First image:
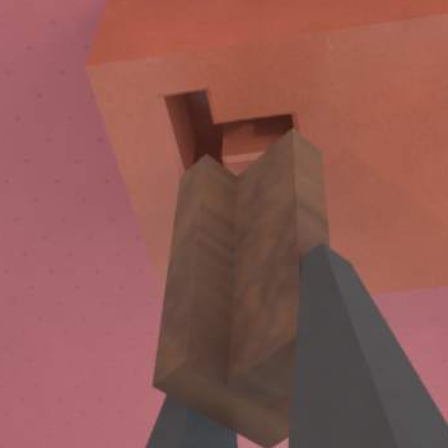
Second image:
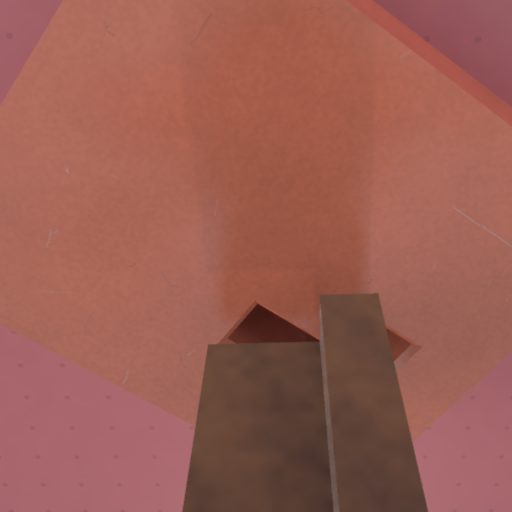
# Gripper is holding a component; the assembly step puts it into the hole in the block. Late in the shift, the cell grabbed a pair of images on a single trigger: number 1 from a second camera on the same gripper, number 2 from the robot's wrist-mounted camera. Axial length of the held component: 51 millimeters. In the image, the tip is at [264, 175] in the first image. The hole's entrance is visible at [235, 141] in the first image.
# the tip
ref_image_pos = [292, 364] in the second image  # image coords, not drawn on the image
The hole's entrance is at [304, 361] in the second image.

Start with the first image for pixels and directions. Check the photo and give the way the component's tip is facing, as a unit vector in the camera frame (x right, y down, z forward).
[0.00, -0.62, 0.78]
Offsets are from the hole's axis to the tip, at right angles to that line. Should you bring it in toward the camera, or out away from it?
In toward the camera
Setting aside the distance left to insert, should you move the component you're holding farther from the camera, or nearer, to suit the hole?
Nearer
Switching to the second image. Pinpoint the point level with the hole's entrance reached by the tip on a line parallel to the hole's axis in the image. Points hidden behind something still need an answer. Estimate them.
[291, 329]
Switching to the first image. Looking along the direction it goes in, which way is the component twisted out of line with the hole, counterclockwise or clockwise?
It's twisted 38° counterclockwise out of line.
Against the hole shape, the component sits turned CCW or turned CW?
CCW
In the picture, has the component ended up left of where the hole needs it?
No
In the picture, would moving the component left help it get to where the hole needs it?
Yes
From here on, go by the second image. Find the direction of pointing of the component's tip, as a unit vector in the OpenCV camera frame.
[-0.01, -0.39, 0.92]
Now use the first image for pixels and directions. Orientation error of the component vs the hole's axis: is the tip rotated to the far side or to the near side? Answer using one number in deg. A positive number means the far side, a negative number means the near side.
0
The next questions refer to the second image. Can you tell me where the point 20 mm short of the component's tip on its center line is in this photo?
[295, 486]
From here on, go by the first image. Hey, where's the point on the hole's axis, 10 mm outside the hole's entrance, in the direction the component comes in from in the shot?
[234, 171]
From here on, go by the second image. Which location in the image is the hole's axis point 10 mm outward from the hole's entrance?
[307, 410]
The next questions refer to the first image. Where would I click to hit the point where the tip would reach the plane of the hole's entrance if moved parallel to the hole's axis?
[264, 153]
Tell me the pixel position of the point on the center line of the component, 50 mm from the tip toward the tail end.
[264, 379]
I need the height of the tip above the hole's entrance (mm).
8 mm
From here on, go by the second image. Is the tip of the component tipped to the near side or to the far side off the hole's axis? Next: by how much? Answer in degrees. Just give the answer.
0 deg
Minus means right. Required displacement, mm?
-2 mm
